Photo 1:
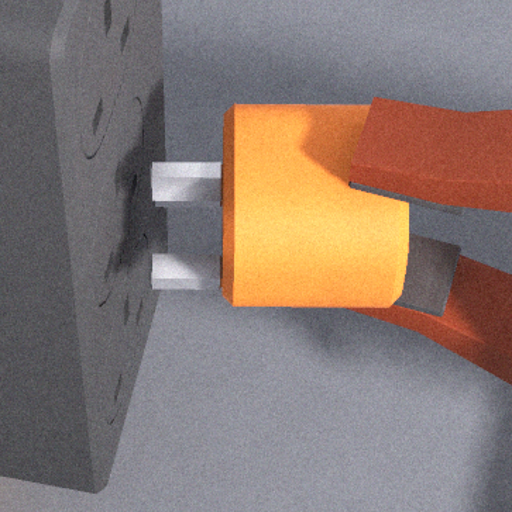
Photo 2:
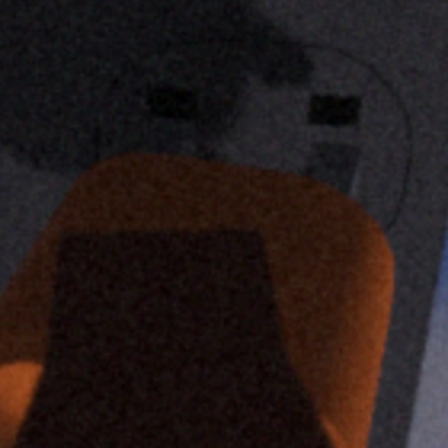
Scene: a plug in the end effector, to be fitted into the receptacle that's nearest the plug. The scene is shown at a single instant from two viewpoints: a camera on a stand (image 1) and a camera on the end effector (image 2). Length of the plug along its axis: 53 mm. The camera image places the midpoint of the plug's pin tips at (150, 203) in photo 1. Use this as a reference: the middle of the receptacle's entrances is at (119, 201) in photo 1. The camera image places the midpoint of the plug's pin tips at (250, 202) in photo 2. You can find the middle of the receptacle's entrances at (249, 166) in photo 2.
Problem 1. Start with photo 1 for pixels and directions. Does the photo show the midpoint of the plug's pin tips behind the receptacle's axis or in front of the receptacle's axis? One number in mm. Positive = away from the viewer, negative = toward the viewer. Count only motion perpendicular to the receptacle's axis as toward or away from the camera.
-1.3
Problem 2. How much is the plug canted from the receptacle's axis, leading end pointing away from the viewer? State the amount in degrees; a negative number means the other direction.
-7
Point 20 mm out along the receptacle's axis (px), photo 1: (211, 216)
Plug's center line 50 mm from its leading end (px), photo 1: (385, 205)
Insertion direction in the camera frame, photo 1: [-0.98, -0.16, 0.11]
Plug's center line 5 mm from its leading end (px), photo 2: (242, 222)
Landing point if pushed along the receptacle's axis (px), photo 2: (251, 174)
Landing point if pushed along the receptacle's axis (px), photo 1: (118, 198)
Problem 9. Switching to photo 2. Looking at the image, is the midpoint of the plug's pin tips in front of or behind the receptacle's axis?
Behind
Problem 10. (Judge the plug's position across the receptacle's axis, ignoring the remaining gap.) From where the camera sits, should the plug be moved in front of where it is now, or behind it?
in front
